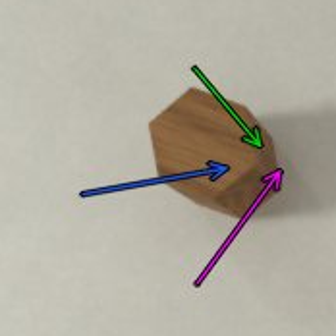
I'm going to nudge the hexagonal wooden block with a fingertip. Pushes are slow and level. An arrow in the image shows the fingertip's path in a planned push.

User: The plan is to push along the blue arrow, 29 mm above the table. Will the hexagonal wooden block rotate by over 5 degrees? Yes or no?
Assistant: Yes

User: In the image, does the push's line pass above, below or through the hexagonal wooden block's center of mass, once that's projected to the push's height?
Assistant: Below it

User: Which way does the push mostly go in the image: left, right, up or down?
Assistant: right

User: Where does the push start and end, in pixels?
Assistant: From (82, 194) to (226, 168)
